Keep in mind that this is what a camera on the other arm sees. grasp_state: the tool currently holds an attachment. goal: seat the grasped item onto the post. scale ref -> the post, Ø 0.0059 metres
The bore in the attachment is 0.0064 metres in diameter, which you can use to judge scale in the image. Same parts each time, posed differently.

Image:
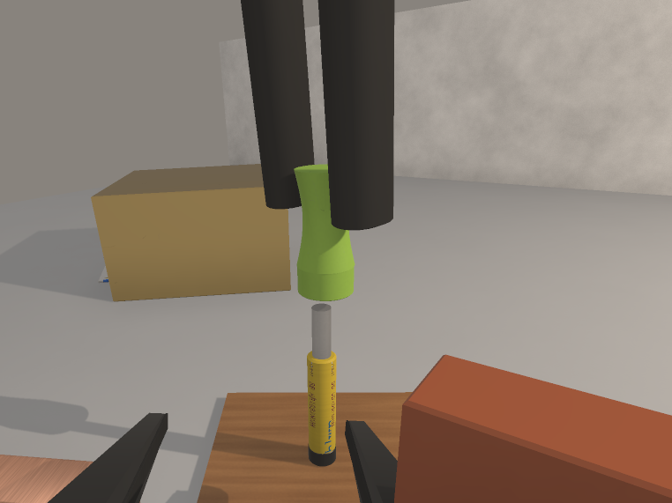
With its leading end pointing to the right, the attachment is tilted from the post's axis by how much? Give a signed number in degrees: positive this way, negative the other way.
0

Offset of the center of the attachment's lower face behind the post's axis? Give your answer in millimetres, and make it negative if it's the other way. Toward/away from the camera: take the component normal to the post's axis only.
2

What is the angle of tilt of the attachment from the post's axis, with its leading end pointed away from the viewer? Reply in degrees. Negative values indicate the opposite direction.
0

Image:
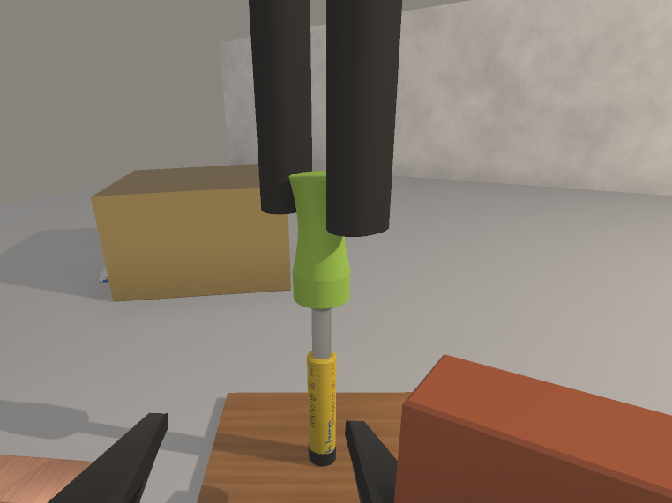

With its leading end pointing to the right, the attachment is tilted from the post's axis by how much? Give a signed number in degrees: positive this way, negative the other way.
0

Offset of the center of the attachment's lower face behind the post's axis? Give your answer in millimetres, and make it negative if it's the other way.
0

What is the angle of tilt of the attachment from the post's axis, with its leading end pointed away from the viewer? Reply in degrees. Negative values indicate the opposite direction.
0

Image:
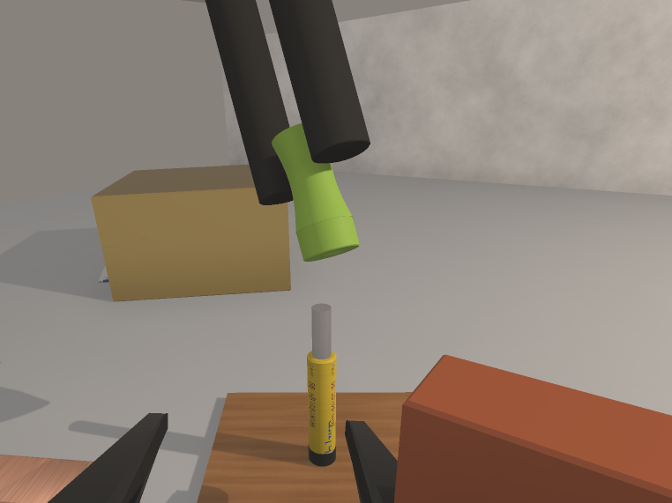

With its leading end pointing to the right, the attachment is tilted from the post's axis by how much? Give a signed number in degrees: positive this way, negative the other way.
15

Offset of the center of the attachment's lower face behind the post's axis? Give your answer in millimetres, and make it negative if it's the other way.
1

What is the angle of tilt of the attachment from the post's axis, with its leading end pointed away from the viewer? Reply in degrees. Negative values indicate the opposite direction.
-25

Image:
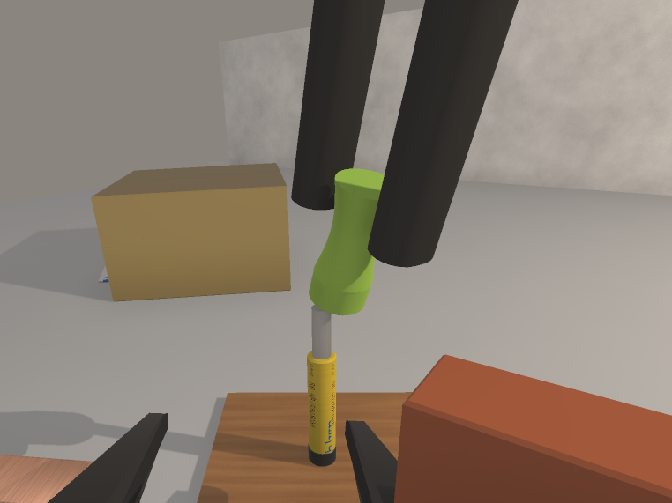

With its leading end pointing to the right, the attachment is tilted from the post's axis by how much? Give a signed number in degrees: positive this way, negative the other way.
-12

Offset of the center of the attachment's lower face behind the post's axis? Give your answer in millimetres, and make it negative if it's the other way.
-3

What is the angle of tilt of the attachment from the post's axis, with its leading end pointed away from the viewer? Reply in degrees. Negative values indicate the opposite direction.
15

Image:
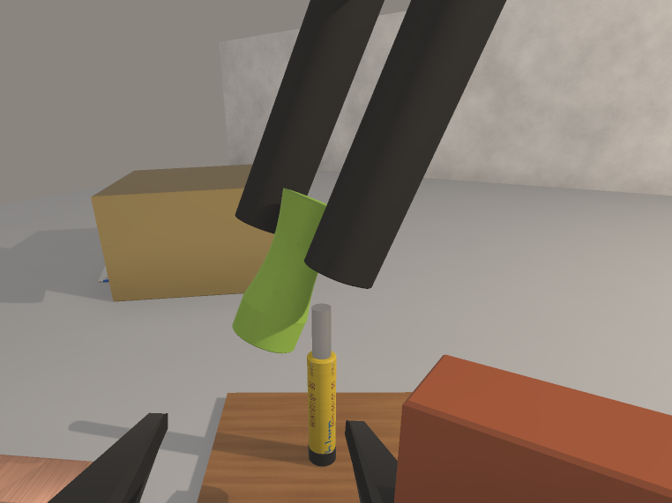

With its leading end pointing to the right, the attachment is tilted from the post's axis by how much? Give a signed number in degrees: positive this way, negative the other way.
-24

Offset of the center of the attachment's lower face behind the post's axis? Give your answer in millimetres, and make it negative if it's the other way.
-25

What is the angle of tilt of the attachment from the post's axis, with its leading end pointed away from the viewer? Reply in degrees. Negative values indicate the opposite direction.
-7

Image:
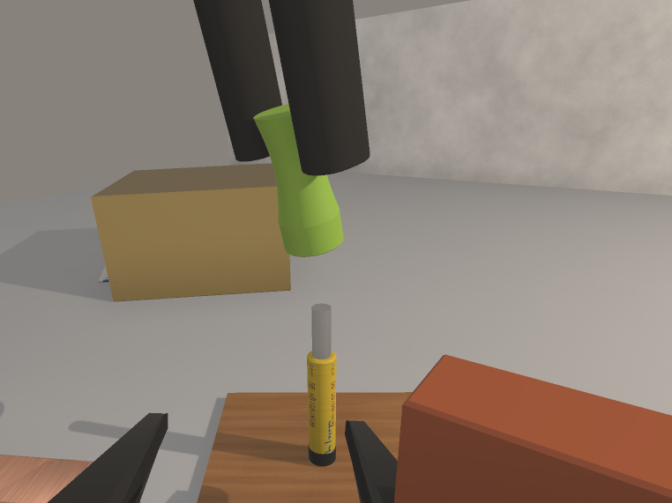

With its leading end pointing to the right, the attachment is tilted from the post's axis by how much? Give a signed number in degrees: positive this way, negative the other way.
9

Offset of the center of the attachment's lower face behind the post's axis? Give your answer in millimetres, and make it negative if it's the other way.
-2

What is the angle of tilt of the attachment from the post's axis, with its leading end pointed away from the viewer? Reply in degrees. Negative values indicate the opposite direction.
8

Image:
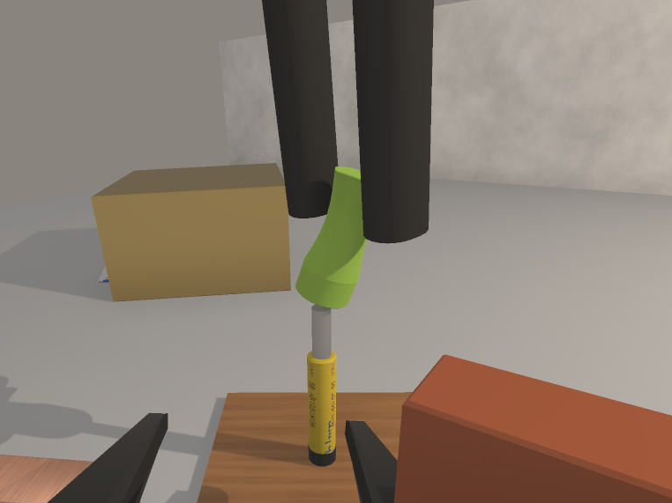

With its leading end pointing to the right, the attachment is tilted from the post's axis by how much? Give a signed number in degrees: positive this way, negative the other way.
-19

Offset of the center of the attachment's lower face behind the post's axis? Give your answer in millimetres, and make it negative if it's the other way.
0

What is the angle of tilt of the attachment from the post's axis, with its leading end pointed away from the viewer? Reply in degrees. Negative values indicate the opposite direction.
4

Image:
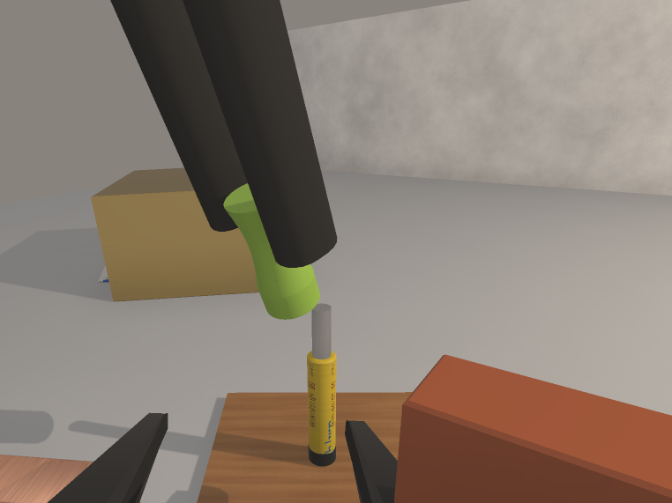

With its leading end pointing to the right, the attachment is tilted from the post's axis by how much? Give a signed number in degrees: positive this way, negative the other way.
13

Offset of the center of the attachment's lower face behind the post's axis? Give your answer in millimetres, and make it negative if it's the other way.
-1

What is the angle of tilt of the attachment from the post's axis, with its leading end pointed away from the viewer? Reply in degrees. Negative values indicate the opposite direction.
16
